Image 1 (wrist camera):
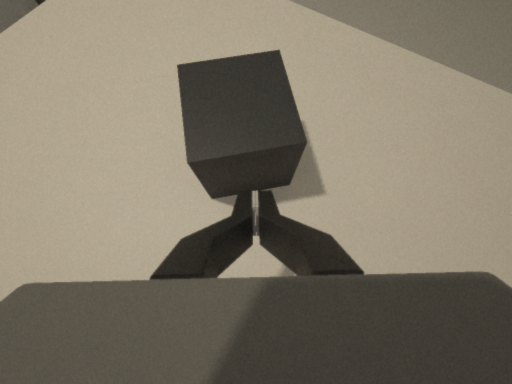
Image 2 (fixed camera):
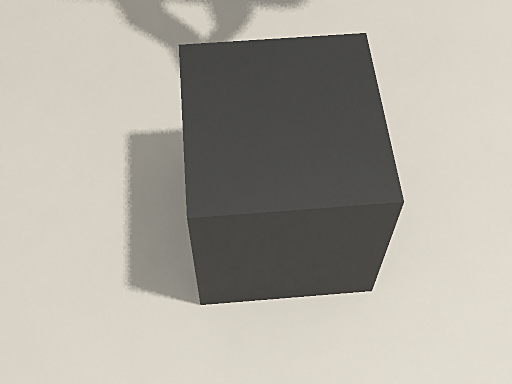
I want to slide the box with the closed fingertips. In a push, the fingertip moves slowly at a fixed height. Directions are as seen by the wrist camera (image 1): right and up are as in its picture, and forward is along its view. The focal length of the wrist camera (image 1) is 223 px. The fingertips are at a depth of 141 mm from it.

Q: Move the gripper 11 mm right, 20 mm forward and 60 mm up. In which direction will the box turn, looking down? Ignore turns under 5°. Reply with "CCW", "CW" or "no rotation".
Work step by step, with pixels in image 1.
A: The push goes from (255, 204) to (271, 119).
In image 1, it goes mostly up.
The center of mass is at (241, 133). Projected to the push's height, it's at (238, 106).
The push's line passes right of the center of mass.
Pushing up, right of the center of mass, turns it counterclockwise.
Answer: CCW

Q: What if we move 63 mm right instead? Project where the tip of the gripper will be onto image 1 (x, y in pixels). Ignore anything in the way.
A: (355, 204)

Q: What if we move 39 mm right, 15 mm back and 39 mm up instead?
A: (324, 136)

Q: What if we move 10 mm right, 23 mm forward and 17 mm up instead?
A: (269, 179)

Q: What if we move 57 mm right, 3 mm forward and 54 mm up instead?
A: (343, 119)
